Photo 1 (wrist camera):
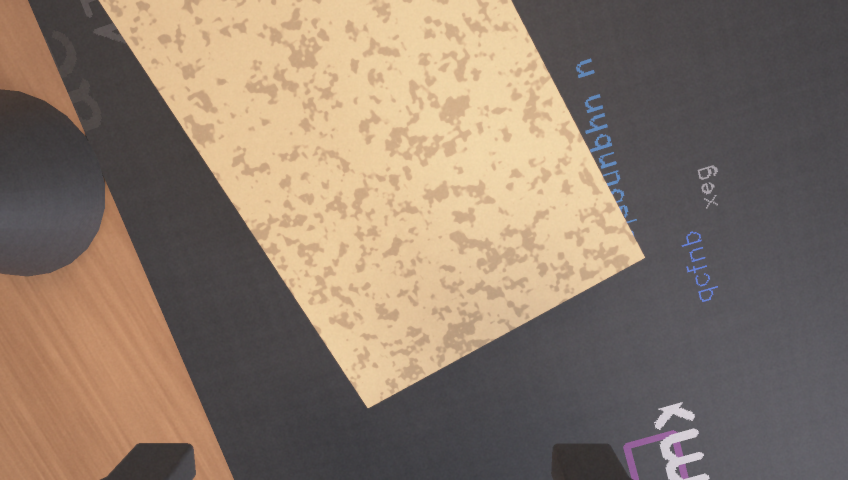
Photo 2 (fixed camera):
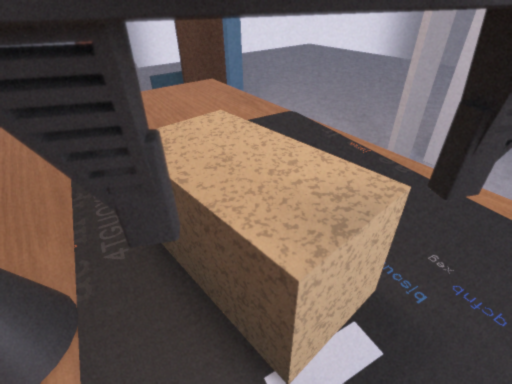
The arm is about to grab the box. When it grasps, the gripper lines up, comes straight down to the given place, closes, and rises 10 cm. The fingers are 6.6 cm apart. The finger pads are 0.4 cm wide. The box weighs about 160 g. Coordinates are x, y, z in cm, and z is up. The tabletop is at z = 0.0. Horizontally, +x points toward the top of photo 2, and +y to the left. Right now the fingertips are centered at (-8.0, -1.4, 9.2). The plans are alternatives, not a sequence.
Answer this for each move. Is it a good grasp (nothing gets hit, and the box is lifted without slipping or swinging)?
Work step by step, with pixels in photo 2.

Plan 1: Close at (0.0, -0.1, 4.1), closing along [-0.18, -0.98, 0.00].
Open fingertips: (207, 188) and (320, 198)
Their height above the table: 4.1 cm
Way in: a finger hits the box at (327, 157).
Answer: No

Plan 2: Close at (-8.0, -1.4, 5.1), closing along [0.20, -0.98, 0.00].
Open fingertips: (202, 328) and (394, 290)
Their height above the table: 5.1 cm
Way in: clear.
The fingers overlap it by 1.8 cm from their tips.
They meet a corner or a slope.
That's too steep for friction to hold.
Answer: No
